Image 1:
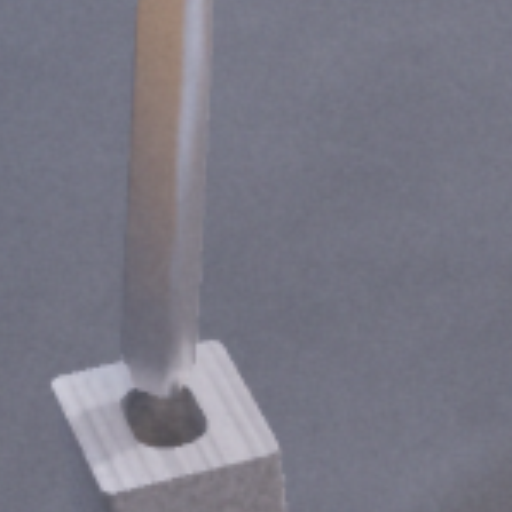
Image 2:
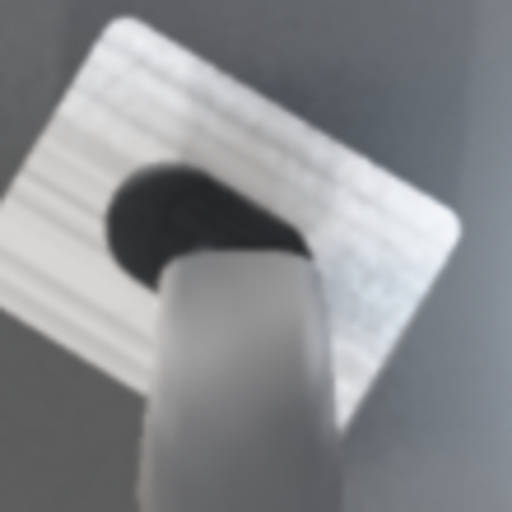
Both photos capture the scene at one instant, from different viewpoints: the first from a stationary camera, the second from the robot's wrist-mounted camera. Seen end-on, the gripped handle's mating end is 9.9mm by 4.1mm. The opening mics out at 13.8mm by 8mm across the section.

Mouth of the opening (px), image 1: [163, 414]
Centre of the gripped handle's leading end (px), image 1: [155, 390]
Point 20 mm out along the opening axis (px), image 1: [140, 254]
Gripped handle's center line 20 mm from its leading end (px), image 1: [164, 210]
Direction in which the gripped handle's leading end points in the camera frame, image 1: [-0.08, 0.96, 0.27]
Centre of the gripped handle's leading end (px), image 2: [242, 270]
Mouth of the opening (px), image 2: [210, 250]
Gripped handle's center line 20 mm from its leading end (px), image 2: [241, 371]
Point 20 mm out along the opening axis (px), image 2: [182, 238]
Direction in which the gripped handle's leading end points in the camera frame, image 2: [0.00, -0.31, 0.95]
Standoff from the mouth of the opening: 1.7 mm
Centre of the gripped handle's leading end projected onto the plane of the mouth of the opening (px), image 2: [244, 270]
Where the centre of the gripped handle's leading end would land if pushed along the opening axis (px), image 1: [157, 403]

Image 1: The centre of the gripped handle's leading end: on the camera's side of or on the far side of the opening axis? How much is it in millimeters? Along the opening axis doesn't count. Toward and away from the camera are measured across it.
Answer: 2.4 mm to the far side

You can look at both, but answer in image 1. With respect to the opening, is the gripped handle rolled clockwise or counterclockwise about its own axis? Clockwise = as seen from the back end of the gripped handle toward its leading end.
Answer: Counterclockwise

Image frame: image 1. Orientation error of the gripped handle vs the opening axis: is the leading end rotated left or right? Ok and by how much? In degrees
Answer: 10 degrees left

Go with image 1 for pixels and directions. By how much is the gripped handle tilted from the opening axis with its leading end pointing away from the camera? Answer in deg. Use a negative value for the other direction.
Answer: -14

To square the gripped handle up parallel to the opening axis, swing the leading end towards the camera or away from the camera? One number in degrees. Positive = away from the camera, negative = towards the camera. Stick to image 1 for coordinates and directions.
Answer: 14

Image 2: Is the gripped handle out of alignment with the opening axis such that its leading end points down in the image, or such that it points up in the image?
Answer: Up

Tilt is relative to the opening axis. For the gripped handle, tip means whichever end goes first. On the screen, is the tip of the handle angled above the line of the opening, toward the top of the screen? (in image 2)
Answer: Yes
